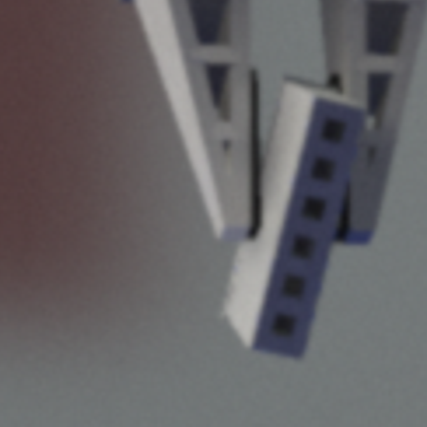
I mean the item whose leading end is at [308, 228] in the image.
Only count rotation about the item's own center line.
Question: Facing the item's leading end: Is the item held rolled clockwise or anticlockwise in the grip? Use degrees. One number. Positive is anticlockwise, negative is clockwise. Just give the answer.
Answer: -10
